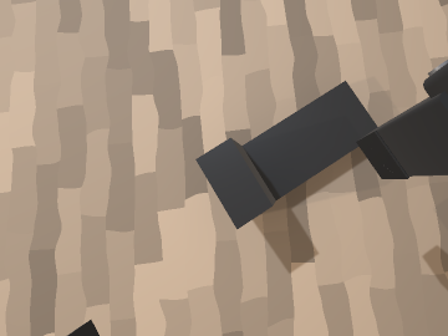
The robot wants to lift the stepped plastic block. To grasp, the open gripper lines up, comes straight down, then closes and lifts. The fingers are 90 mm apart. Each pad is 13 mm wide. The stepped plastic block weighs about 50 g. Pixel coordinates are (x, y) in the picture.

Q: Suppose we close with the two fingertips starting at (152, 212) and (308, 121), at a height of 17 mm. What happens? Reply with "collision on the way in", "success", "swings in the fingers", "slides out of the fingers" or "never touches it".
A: success
